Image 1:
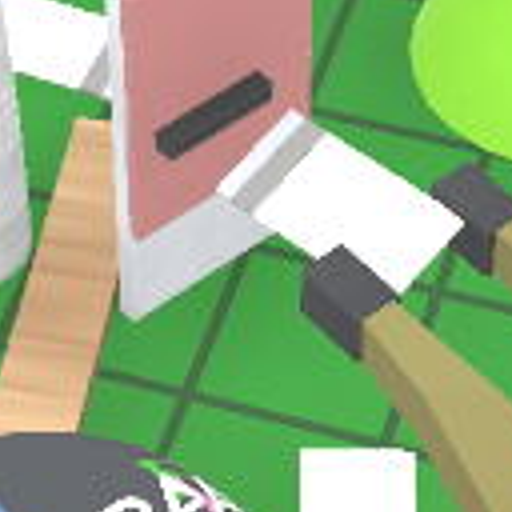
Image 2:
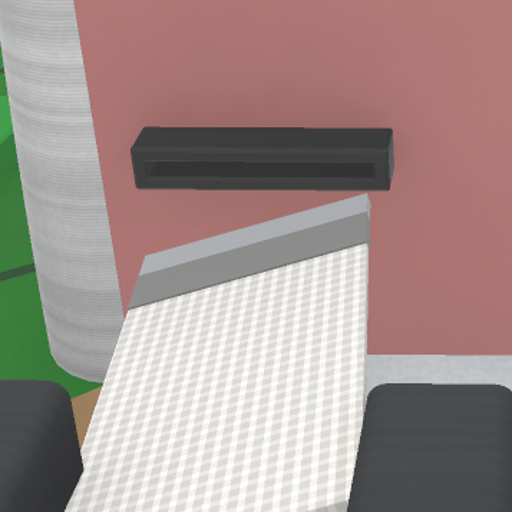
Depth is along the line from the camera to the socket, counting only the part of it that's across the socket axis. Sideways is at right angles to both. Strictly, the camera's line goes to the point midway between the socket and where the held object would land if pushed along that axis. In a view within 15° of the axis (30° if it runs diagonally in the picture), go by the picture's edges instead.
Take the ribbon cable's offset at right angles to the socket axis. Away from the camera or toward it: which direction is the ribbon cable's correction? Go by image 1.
Toward the camera.
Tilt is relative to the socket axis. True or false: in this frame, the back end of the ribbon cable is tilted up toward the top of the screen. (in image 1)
True
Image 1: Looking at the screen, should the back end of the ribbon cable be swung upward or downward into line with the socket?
downward
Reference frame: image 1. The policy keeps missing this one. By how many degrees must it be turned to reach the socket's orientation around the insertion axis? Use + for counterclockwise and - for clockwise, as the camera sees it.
-15°
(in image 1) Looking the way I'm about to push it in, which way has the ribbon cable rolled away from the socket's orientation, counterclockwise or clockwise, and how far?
Counterclockwise, 15°.
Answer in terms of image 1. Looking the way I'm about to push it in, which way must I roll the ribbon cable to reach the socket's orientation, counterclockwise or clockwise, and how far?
Clockwise, 15°.
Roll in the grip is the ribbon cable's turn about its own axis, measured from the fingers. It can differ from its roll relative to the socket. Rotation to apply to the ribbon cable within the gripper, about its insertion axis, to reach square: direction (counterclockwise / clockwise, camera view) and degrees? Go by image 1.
clockwise, 15°
